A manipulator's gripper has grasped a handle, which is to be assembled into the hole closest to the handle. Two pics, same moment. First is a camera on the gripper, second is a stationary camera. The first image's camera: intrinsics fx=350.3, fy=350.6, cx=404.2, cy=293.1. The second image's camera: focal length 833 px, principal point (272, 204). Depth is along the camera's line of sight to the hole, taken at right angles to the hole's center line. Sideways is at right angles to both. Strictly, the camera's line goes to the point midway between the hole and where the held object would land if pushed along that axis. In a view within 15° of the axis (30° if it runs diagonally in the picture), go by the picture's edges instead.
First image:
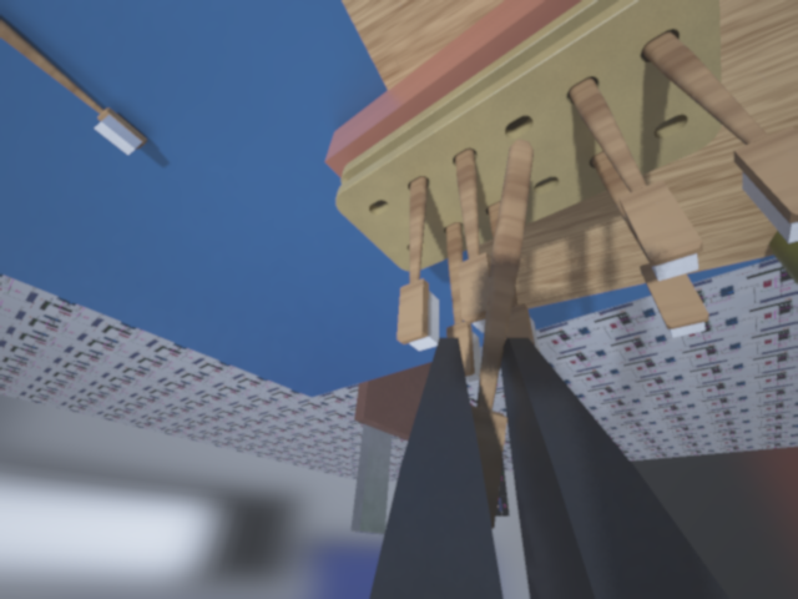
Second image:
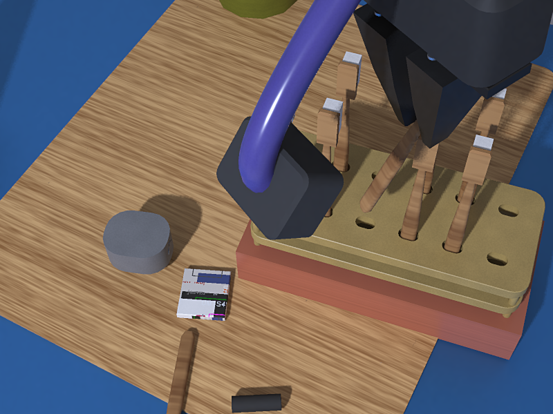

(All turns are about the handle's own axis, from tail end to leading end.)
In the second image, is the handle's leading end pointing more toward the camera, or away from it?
Away

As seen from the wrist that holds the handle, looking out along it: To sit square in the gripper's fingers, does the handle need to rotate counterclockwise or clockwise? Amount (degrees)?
Counterclockwise, 6°
